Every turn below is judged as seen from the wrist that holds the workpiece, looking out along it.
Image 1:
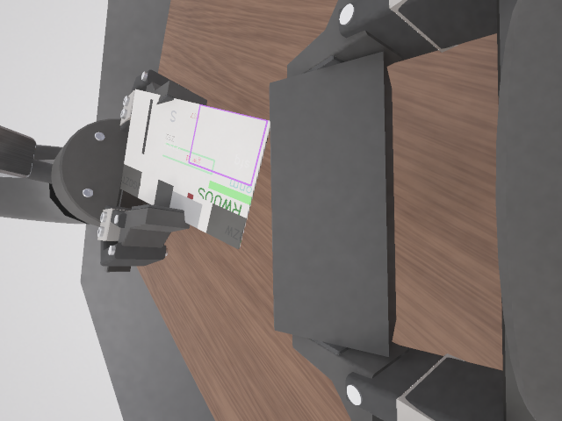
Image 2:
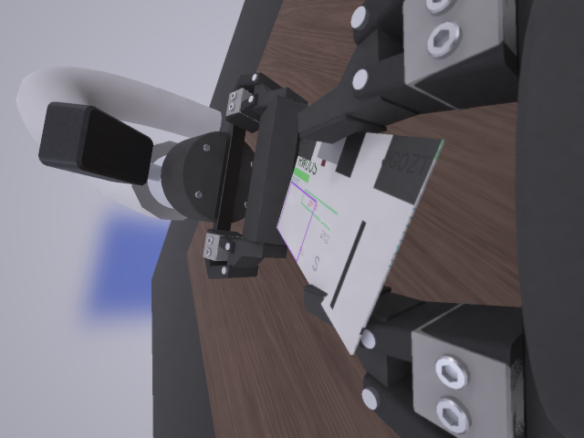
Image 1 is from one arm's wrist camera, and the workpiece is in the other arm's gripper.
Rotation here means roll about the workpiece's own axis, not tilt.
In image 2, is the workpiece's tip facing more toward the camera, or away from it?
Away
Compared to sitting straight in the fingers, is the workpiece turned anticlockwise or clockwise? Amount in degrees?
Clockwise, 14 degrees
